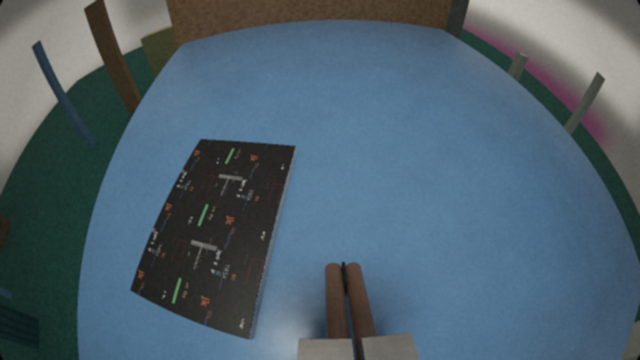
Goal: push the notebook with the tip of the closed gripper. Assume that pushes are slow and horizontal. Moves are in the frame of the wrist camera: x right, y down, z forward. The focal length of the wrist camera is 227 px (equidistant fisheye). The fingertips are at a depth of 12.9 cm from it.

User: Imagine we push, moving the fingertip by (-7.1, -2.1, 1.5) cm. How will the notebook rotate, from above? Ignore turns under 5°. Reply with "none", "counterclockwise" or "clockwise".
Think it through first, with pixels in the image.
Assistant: The push goes from (342, 268) to (236, 227).
In the image, it goes mostly left.
The center of mass is at (214, 218).
The push's line passes through the center of mass.
Pushing left, through the center of mass, slides it with almost no turn.
Answer: none

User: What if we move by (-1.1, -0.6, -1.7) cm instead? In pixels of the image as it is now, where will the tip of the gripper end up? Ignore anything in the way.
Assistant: (325, 270)

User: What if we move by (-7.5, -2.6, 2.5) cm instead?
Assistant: (234, 217)
